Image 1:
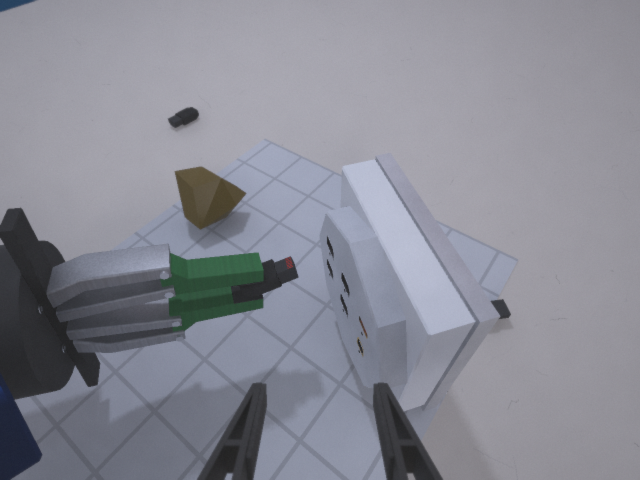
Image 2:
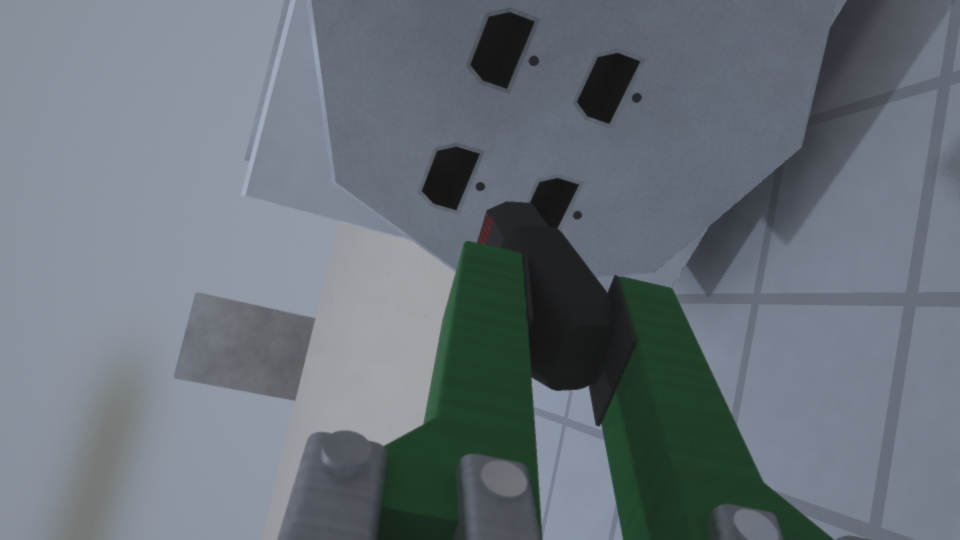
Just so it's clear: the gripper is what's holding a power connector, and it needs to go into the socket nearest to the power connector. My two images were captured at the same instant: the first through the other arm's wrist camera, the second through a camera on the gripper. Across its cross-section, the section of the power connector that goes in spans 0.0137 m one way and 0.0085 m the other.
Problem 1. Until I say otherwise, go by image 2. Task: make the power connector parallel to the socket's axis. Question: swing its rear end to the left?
Yes

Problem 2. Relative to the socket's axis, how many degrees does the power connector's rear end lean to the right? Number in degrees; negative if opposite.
10

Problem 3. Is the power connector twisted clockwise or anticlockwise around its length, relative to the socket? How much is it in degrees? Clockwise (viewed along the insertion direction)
7 degrees anticlockwise

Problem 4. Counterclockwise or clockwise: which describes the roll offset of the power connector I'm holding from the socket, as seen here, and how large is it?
Counterclockwise, 7°.

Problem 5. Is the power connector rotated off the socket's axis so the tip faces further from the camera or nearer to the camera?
Nearer

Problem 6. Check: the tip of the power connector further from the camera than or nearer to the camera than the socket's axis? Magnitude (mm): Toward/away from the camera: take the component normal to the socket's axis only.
2 mm further

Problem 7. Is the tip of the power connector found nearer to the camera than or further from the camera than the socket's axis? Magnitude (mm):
2 mm further
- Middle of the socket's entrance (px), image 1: [330, 246]
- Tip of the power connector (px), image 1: [294, 265]
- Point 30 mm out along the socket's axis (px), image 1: [283, 258]
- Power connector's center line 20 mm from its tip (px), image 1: [264, 277]
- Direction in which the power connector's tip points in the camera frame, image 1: [0.93, -0.37, 0.01]
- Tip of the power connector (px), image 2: [500, 232]
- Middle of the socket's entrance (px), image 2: [448, 176]
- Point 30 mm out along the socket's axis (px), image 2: [465, 251]
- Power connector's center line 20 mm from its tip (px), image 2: [542, 297]
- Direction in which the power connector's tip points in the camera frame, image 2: [-0.33, -0.58, 0.75]
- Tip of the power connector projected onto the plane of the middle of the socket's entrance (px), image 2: [482, 175]
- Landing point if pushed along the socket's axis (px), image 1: [331, 256]
